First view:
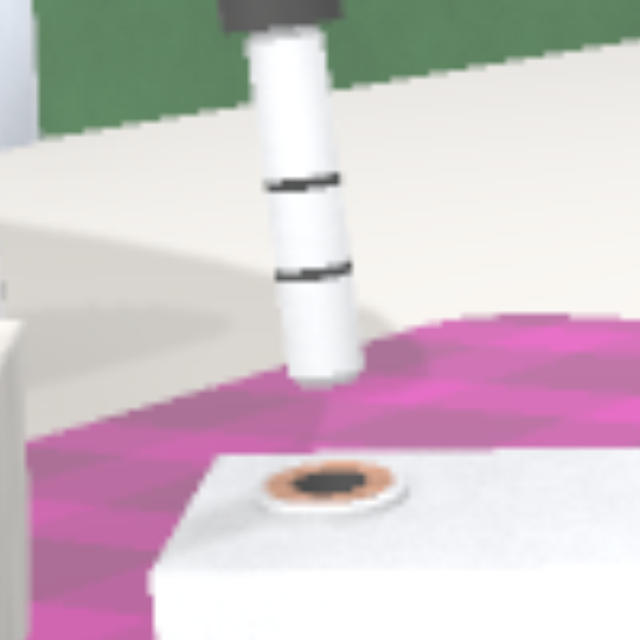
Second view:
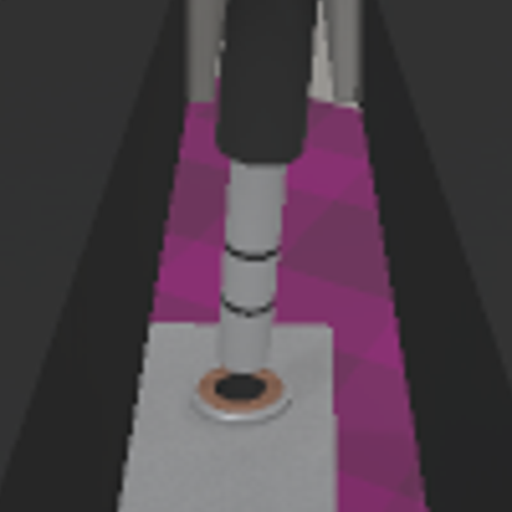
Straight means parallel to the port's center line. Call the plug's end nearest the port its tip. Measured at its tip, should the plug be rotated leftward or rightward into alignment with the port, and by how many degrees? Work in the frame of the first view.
Leftward, 3°
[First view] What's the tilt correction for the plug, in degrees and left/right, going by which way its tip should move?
3° left
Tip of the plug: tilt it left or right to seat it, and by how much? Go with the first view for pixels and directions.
Left by 3°
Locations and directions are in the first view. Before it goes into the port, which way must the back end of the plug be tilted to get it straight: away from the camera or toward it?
The back end must be tilted 8° toward the camera.
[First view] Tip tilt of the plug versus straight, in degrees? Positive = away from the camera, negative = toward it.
-8°
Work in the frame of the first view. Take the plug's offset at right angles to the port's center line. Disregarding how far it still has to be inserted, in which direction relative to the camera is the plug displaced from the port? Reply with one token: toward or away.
away
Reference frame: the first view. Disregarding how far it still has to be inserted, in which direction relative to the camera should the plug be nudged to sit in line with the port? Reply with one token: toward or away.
toward
